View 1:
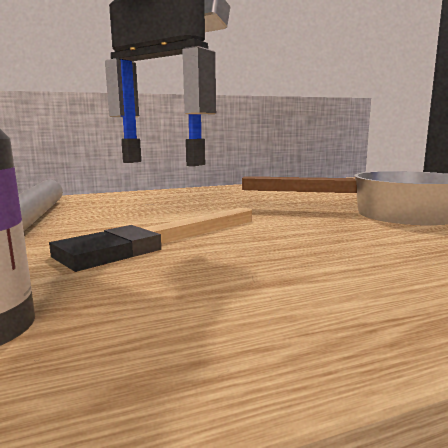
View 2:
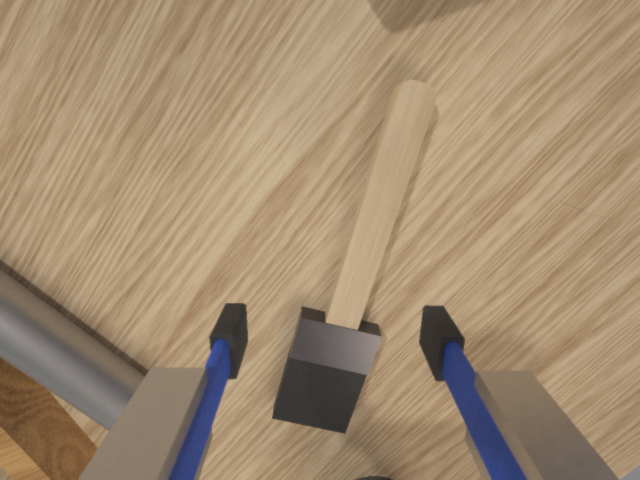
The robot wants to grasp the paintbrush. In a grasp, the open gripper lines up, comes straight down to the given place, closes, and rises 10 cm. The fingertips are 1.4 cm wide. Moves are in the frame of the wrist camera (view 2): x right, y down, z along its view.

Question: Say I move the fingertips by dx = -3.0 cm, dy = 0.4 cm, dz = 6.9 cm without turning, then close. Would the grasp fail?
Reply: Yes.

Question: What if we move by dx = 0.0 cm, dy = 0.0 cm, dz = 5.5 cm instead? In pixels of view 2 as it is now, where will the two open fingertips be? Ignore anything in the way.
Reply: (267, 300) and (392, 301)

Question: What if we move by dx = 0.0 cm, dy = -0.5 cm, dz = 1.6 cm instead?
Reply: (254, 304) and (410, 305)

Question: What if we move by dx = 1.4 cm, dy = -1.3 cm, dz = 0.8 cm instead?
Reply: (287, 286) and (451, 288)

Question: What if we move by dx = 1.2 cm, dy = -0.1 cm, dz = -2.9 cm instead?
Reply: (268, 341) and (485, 343)

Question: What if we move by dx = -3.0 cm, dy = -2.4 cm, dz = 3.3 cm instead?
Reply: (197, 256) and (338, 257)

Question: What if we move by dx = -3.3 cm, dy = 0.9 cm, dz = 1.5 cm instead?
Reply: (176, 335) and (332, 336)
